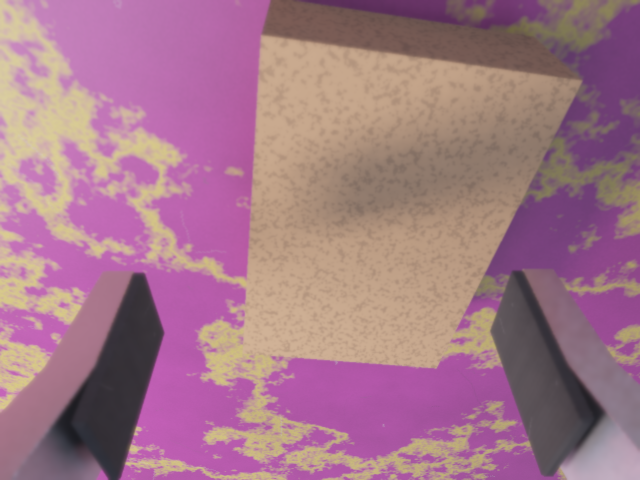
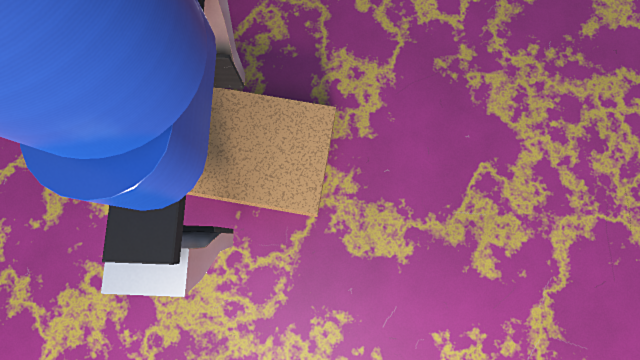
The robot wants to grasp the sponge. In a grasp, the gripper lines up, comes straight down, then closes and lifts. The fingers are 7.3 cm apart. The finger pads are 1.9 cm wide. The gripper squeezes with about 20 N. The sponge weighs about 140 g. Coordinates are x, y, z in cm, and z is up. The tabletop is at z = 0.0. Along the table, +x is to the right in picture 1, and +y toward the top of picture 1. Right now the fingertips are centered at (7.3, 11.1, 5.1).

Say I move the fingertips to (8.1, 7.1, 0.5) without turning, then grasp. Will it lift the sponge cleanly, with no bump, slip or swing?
Yes

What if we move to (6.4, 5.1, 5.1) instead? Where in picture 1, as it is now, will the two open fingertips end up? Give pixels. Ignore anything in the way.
(174, 442) and (422, 440)

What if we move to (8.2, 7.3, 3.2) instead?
(234, 340) and (481, 339)

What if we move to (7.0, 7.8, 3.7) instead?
(187, 344) and (448, 342)

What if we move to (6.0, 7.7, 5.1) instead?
(136, 393) and (418, 390)
